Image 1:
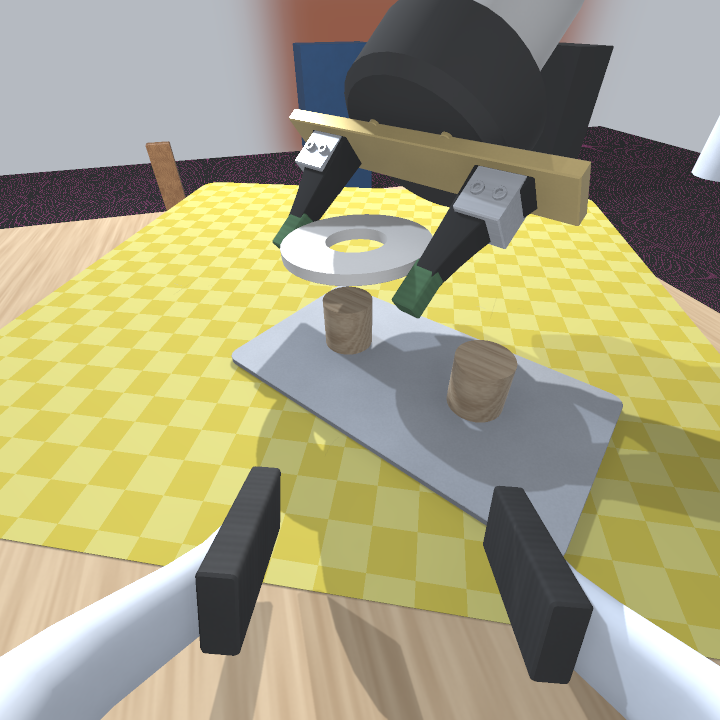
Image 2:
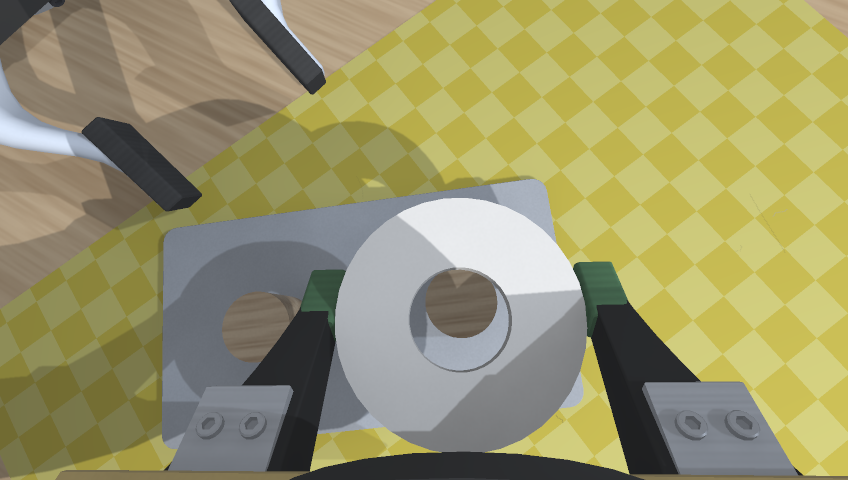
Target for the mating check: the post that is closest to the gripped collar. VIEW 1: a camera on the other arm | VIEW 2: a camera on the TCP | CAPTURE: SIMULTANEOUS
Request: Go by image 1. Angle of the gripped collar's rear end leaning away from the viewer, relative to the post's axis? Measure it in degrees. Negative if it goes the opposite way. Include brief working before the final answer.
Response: If it were straight, the gripped collar would be seen about 65° from end-on
It's seen about 67° from end-on
Its rear end leans 67 - 65 = 2° away from the viewer, so its leading end points toward the viewer
Answer: 2

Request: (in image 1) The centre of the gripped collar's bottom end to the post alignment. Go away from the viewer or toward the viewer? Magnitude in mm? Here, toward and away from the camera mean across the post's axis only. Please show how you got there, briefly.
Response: Leading end at (356, 251), post at (347, 299)
Gap along the axis ≈ 20.4 mm
Pushed straight on, it lands at (357, 295)
Its miss has a component of 3.9 px away from the viewer
Scale that way ≈ 1.25 px/mm
Offset = 3.9 / 1.25 = 3.1 mm
Answer: toward, 3.1 mm

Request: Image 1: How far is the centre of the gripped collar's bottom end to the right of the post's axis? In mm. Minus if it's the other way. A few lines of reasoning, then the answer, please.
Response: Leading end at (356, 251), post at (347, 299)
Gap along the axis ≈ 20.4 mm
Pushed straight on, it lands at (357, 295)
Its miss has a component of 10.1 px to the right
Scale that way ≈ 2.34 px/mm
Offset = 10.1 / 2.34 = 4.3 mm
Answer: 4.3

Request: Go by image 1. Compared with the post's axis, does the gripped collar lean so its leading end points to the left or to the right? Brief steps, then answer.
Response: Leading end at (356, 251)
10 mm back along its center line: (355, 225)
If it were straight, that would be at (356, 226)
The difference has a component of 1.0 px to the left
At about 2.63 px/mm, that's 1.0 / 2.63 = 0.4 mm
Its rear end leans asin(0.4 / 10) = 2° that way, so its leading end points to the right
Answer: right
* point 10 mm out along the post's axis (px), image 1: (346, 278)
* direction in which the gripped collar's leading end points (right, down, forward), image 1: [0.05, 0.78, 0.62]
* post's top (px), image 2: (461, 301)
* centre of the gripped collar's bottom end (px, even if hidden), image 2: (458, 318)
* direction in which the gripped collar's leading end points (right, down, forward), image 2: [0.02, 0.19, 0.98]
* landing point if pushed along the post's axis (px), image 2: (459, 319)

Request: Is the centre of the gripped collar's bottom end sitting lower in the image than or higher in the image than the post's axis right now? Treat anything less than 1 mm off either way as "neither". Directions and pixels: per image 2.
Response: lower

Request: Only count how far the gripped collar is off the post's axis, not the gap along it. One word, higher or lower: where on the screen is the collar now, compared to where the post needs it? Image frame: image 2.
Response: lower
